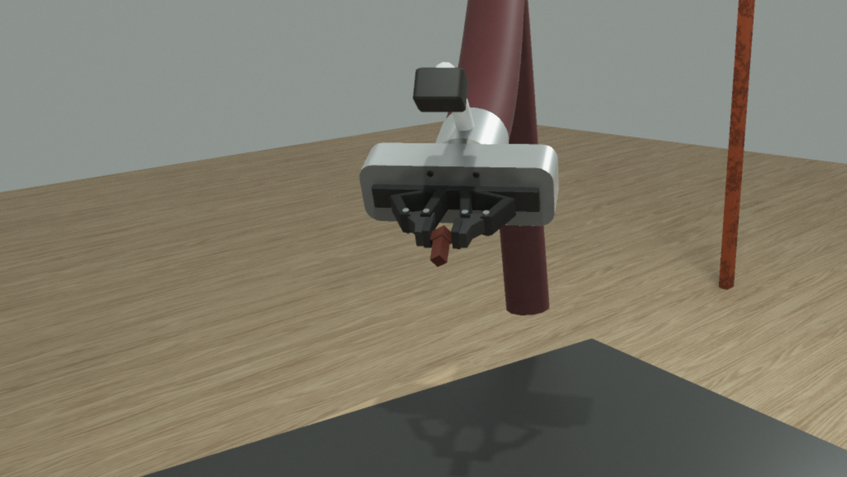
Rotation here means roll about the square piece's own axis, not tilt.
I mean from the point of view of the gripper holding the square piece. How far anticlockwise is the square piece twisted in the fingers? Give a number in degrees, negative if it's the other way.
-31

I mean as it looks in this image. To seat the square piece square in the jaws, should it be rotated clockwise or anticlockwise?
Clockwise

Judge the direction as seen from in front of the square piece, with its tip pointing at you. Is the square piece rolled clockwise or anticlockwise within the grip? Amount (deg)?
Anticlockwise, 31°
